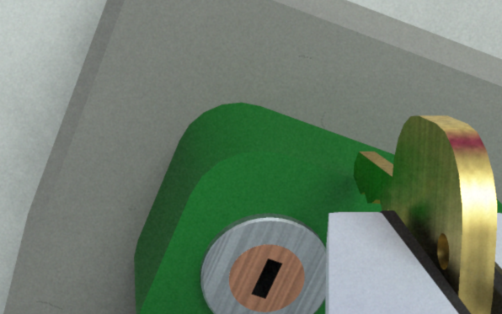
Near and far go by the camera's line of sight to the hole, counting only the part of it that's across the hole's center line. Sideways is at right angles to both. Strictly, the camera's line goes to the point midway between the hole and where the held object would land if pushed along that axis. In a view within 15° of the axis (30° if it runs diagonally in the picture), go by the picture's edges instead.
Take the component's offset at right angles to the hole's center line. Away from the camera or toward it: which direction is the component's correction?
Away from the camera.

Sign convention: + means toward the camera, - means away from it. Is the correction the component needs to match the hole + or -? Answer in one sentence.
The correction is -.

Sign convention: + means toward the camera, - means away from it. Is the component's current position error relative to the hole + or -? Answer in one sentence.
The error is +.

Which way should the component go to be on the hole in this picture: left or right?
left

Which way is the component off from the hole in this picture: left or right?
right

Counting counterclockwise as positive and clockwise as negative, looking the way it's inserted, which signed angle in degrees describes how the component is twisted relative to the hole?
20°

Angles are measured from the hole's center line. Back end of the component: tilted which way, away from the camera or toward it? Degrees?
Toward the camera, 10°

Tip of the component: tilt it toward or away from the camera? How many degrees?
Toward, 10°

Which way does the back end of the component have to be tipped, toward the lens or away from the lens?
Away from the lens
